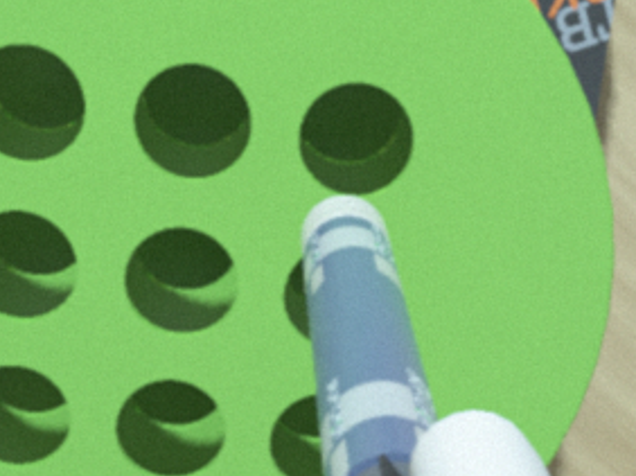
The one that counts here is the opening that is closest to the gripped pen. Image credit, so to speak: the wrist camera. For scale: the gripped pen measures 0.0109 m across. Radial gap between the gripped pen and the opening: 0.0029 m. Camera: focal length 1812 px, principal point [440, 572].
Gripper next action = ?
Move the gripped pen 4 mm right and 5 mm up in the image. Then push it straight in.
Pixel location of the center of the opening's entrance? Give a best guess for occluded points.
[356, 141]
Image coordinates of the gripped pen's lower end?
[343, 236]
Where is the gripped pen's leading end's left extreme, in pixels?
[308, 237]
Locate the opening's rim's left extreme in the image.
[298, 142]
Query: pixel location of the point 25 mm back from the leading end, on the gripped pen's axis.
[353, 291]
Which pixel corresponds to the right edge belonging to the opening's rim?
[414, 140]
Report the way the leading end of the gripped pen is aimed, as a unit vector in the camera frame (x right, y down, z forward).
[-0.09, -0.42, 0.90]
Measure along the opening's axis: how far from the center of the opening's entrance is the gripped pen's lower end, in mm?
Can't tell exactly when looking along the axis: roughly 13 to 41 mm. A side view would help.
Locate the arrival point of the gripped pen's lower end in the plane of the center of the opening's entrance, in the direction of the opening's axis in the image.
[332, 174]
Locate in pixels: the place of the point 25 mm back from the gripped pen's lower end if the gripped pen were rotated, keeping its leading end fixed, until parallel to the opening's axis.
[353, 291]
